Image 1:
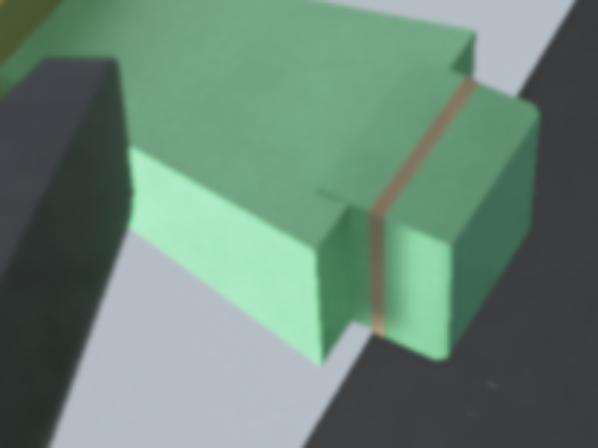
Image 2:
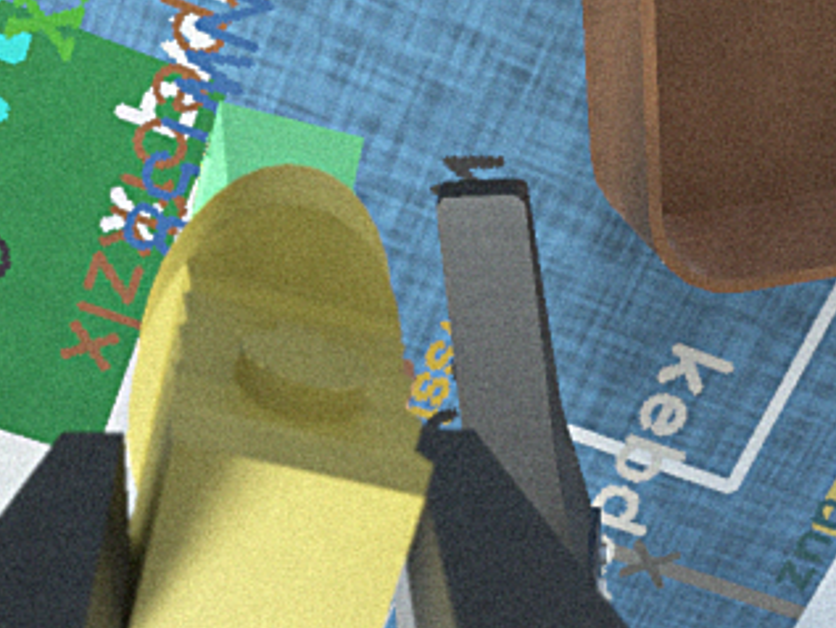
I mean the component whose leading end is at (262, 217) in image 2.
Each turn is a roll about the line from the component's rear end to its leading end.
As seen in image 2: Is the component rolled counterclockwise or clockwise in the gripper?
clockwise

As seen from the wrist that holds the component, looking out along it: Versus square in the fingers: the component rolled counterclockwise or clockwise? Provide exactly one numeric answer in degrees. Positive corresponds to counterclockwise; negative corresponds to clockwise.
-14
